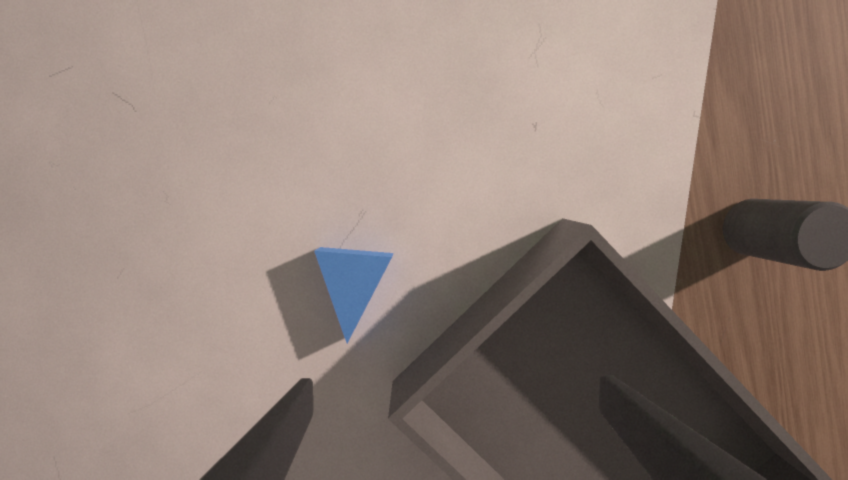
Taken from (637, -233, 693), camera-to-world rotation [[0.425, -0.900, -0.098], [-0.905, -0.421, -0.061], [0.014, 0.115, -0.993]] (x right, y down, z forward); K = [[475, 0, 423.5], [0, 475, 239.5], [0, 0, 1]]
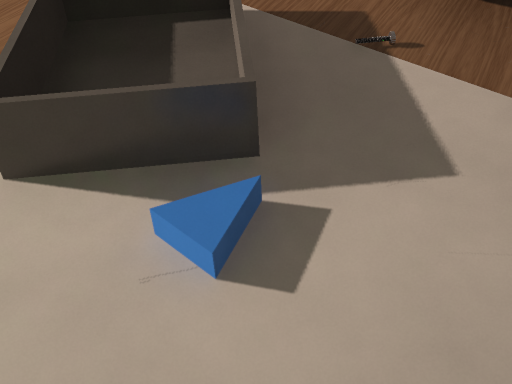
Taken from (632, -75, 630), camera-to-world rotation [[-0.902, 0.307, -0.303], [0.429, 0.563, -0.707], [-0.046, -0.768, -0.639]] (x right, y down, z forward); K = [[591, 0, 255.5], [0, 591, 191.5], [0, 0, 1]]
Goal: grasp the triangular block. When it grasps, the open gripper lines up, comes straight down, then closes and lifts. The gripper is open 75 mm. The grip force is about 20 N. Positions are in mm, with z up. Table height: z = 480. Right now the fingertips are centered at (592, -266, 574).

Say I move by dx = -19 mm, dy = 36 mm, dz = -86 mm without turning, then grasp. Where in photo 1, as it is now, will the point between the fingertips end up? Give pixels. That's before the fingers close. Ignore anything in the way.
(349, 314)

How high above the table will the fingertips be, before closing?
8 mm

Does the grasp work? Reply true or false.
true

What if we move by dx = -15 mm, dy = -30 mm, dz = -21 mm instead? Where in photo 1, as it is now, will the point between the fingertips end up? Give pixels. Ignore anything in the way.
(517, 445)

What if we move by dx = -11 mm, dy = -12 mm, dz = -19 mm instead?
(472, 412)

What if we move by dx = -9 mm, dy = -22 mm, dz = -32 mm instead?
(496, 403)

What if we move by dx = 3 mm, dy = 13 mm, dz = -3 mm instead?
(418, 360)

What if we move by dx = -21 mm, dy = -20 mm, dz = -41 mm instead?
(472, 417)

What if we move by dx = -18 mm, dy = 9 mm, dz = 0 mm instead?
(396, 437)
